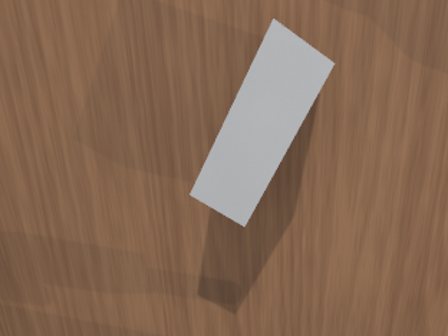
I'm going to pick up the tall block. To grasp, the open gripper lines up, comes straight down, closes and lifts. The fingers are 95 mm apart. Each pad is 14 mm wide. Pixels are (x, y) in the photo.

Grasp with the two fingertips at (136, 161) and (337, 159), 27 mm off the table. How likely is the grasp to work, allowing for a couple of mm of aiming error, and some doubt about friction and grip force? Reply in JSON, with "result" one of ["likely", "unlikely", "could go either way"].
{"result": "likely"}
